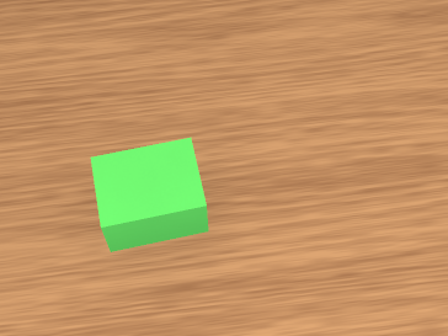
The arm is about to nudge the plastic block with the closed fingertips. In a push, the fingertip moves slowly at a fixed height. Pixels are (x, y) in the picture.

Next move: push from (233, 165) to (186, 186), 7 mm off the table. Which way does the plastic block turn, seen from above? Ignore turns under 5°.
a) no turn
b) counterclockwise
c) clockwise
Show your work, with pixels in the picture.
In the picture, it goes mostly left.
The center of mass is at (150, 195). Projected to the push's height, it's at (152, 201).
The push's line passes through the center of mass.
Pushing left, through the center of mass, slides it with almost no turn.
Answer: a
